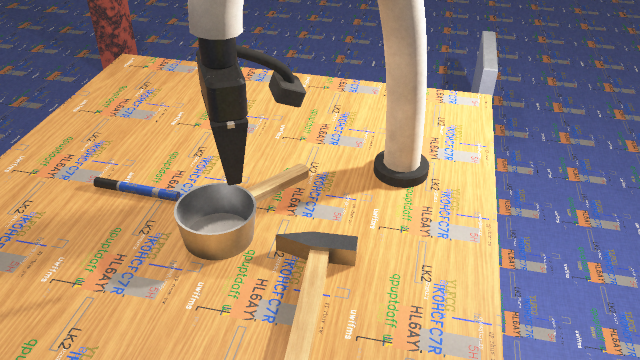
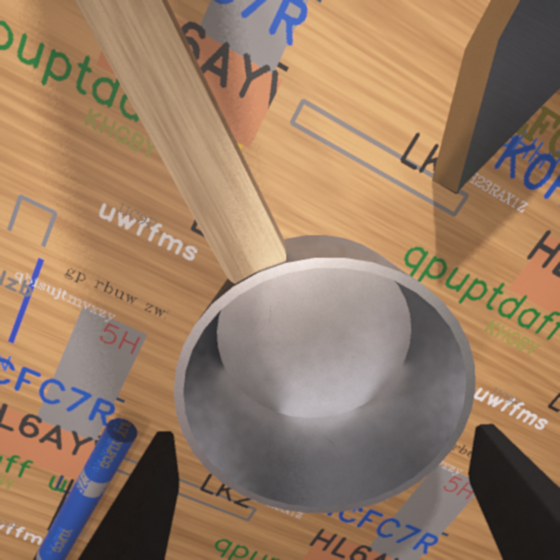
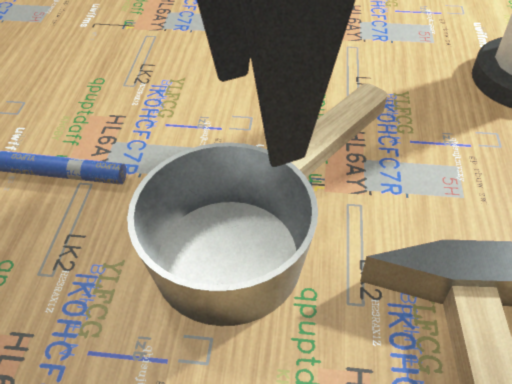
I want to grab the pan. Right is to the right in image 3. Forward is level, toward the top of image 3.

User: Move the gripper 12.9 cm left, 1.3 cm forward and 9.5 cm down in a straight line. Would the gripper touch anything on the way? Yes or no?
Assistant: Yes
